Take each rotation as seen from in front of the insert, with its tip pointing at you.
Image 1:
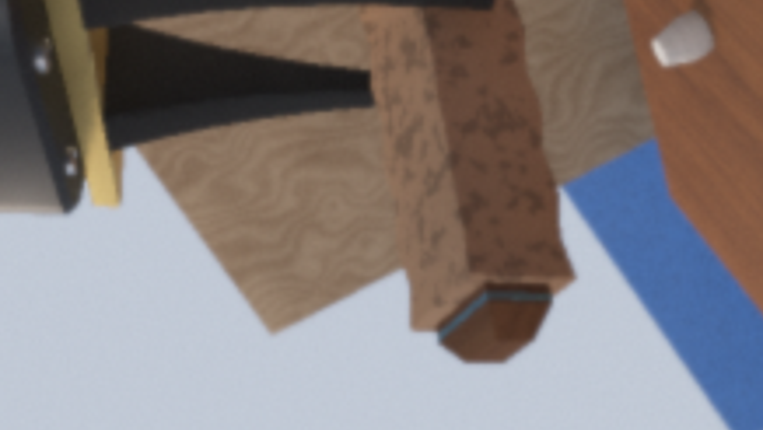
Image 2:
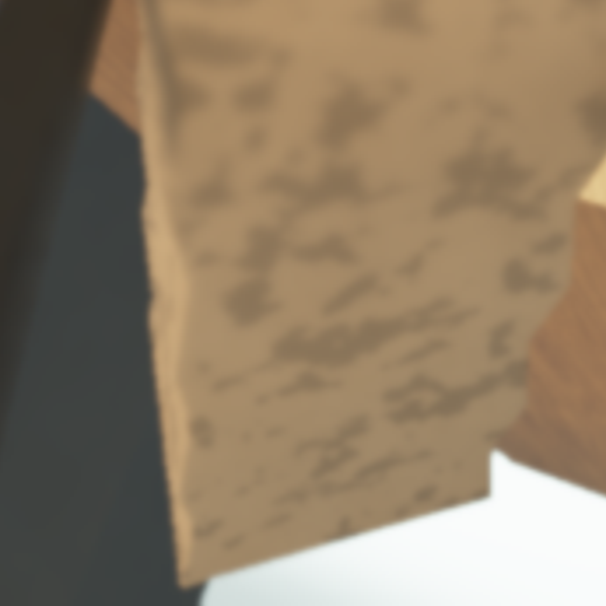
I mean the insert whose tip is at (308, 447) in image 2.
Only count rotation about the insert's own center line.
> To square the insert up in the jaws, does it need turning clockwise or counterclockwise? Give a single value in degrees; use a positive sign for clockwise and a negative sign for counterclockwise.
-15
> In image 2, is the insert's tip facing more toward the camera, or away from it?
away
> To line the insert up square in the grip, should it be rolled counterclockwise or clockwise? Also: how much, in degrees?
counterclockwise, 15°
